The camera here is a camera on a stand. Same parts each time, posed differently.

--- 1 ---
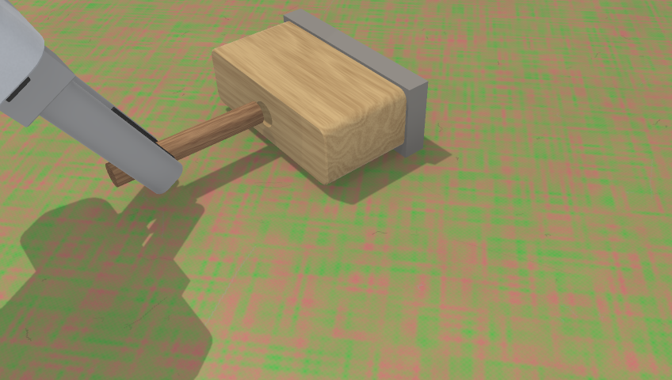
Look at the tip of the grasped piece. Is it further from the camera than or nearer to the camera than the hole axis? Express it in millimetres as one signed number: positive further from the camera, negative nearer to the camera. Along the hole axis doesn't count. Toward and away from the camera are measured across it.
1.7
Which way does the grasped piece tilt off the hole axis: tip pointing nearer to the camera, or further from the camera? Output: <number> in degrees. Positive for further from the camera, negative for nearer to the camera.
0
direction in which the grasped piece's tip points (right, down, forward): [0.78, -0.42, 0.47]

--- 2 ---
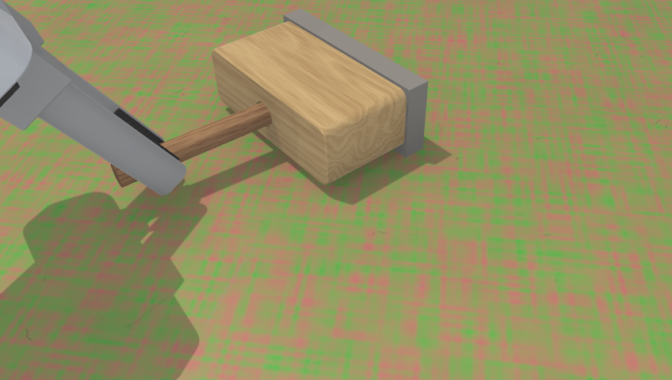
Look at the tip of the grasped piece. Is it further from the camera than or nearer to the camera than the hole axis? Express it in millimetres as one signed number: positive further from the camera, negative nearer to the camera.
-4.0
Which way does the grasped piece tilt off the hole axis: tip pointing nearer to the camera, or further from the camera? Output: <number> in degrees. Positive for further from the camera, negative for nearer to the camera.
-4
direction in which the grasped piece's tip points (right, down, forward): [0.82, -0.41, 0.40]

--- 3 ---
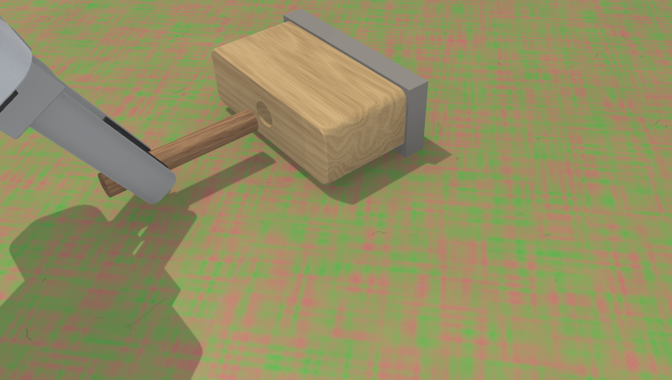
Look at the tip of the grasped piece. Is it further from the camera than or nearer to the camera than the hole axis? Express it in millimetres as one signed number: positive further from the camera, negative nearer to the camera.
0.0
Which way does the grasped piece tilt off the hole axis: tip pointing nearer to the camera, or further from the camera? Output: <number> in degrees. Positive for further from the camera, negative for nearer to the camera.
0
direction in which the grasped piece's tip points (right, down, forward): [0.78, -0.42, 0.46]

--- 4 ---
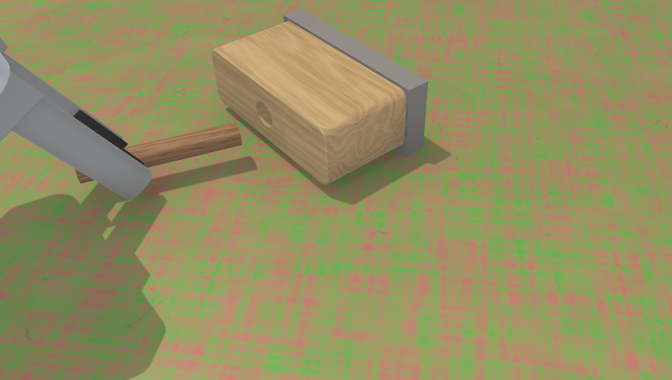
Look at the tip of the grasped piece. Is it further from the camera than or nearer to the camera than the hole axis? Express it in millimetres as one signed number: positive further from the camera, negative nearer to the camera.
3.4
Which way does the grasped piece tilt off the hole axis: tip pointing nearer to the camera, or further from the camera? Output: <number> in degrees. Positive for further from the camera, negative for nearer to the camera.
-15
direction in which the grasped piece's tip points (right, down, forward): [0.94, -0.25, 0.23]

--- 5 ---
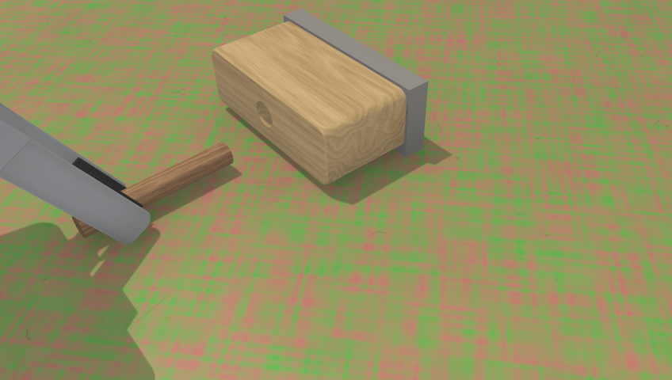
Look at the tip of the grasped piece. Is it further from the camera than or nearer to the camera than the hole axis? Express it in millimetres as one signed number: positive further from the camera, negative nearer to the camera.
8.2
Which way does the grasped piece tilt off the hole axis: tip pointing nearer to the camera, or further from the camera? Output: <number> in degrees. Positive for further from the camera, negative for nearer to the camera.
2
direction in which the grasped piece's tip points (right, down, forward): [0.75, -0.44, 0.48]

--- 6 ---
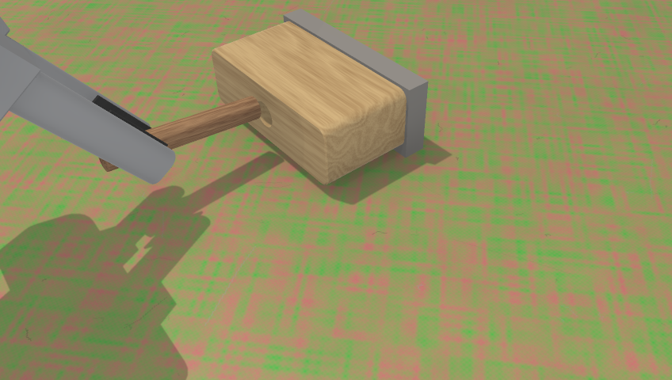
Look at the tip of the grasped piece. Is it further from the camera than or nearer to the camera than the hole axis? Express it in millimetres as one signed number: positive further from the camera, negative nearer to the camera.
-4.7
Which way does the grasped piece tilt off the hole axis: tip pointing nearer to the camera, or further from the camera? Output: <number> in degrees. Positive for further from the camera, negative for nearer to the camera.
6
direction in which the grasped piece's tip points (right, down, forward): [0.75, -0.35, 0.55]

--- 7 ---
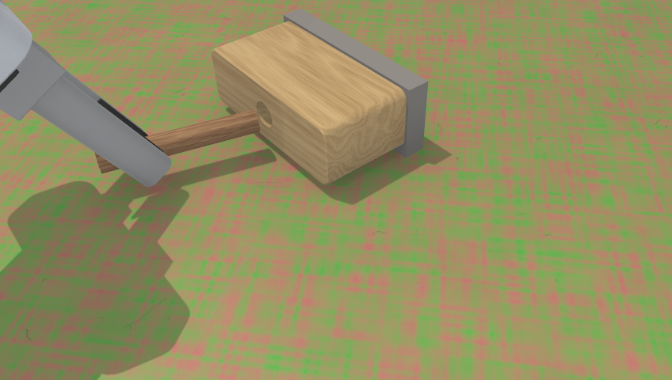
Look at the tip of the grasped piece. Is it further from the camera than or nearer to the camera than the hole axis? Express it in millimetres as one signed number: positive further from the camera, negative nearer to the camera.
1.2
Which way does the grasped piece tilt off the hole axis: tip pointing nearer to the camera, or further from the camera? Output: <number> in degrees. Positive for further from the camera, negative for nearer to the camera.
-13
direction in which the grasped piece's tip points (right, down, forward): [0.92, -0.28, 0.26]

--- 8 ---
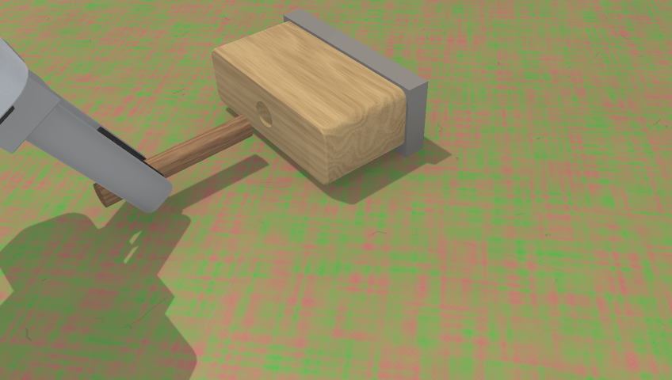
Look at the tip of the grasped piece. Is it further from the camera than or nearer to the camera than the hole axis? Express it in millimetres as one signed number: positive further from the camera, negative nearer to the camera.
1.5
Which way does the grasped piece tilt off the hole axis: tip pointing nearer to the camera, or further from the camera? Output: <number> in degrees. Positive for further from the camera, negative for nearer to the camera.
1
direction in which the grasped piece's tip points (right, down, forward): [0.76, -0.44, 0.47]
